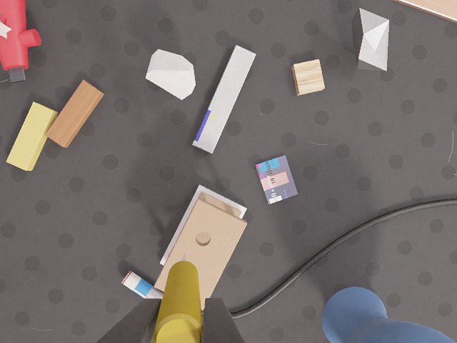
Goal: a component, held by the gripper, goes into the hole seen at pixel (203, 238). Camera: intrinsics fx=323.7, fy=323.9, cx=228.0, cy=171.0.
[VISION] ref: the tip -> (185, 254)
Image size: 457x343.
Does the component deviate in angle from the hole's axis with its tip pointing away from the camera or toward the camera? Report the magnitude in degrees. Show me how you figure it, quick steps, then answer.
If it were straight, the component would be seen about 17° from end-on
It's seen about 12° from end-on
Its back end leans 17 - 12 = 5° toward the camera, so its tip points away from the camera
Answer: away, 5°
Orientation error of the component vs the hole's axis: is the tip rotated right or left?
left
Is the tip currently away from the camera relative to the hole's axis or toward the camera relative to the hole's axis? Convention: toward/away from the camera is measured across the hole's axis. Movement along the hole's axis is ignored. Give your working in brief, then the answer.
Tip at (185, 254), hole at (203, 238)
Gap along the axis ≈ 9.9 mm
Pushed straight in, it lands at (186, 249)
Its miss has a component of 14.1 px away from the camera
Scale that way ≈ 1.66 px/mm
Offset = 14.1 / 1.66 = 8.5 mm
Answer: away
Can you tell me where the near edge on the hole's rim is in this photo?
(204, 231)
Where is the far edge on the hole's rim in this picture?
(201, 246)
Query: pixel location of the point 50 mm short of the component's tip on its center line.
(182, 280)
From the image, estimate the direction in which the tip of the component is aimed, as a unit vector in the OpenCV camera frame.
[-0.12, 0.04, 0.99]
